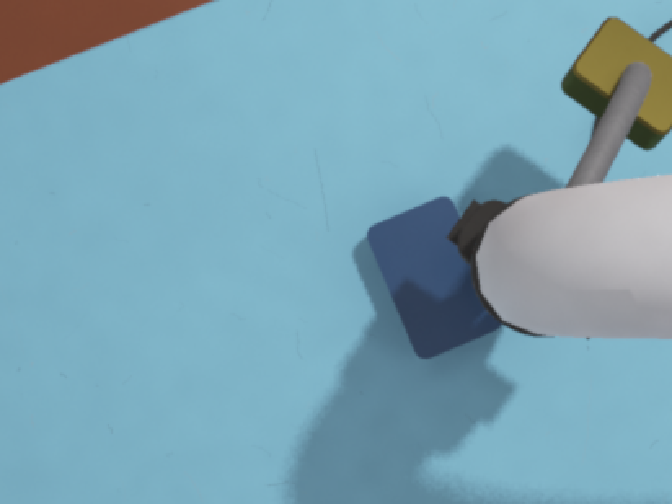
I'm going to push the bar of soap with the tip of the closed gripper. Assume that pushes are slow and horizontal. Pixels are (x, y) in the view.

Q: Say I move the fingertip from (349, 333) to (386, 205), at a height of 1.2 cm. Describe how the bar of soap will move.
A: It slides, and turns clockwise by about 25° (seen from above).

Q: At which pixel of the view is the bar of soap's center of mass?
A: (434, 277)

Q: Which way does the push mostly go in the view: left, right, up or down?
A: up
